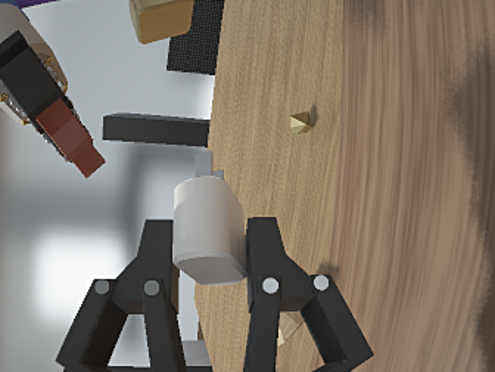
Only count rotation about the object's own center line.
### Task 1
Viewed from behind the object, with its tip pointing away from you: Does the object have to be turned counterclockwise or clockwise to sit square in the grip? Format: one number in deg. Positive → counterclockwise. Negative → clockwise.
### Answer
-19.3
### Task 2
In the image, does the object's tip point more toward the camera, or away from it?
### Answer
Away
